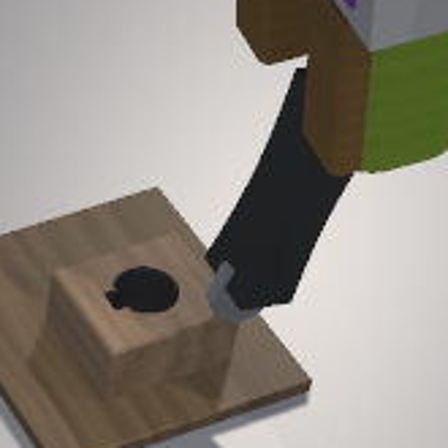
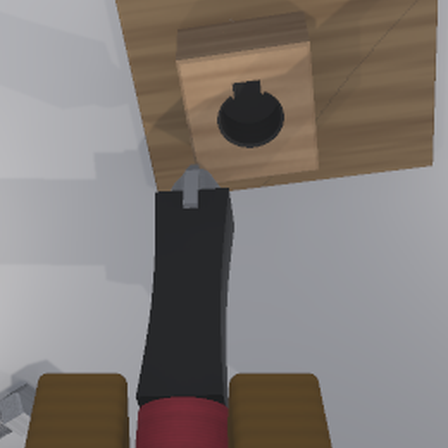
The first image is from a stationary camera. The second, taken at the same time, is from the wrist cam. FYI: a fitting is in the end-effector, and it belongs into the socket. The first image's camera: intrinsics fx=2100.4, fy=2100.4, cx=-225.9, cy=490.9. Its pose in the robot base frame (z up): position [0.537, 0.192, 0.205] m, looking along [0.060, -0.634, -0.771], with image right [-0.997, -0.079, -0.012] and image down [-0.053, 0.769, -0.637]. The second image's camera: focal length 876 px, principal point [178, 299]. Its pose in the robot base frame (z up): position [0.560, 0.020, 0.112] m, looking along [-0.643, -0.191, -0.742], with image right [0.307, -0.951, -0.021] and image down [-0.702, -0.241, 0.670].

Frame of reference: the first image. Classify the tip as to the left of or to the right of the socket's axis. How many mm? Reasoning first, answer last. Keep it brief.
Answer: Tip at [231, 311], socket at [146, 290]
Gap along the axis ≈ 0.6 mm
Pushed straight in, it lands at [230, 314]
Its miss has a component of 87.5 px to the right
Scale that way ≈ 7.88 px/mm
Offset = 87.5 / 7.88 = 11.1 mm
=> 11.1 mm right
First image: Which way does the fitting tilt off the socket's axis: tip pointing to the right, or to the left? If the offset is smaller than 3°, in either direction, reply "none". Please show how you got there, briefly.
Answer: Tip at [231, 311]
20 mm back along its center line: [290, 195]
If it were straight, that would be at [256, 194]
The difference has a component of 33.7 px to the right
At about 8.45 px/mm, that's 33.7 / 8.45 = 4.0 mm
Its rear end leans asin(4.0 / 20) = 12° that way, so its tip points to the left
=> Left
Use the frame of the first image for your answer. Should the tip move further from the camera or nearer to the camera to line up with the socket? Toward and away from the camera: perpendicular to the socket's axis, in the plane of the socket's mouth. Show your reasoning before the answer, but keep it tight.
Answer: The first image: tip at [231, 311], socket at [146, 290]
The second image: tip at [197, 178], socket at [250, 119]
Let g be the gap along the axis, d the offset away from the first image's camera, and s the offset to the right in the first image
s ≈ 11.1 mm
In the first image it looks -1.0 mm out along the axis: 0.72 g + 0.7 d - 0.02 s = -1.0
In the second image it looks -7.8 mm across the axis (right is positive): 0.82 d - 0.58 s = -7.8
Solving: g = 0.5 mm, d = -1.7 mm
=> Further
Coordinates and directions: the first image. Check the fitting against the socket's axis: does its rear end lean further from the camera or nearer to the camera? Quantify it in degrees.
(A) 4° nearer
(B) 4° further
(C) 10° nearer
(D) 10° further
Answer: B
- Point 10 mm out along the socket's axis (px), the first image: [155, 233]
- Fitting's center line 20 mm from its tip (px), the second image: [190, 297]
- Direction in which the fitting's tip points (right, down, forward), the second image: [0.05, -0.81, 0.59]
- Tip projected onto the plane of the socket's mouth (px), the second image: [197, 176]
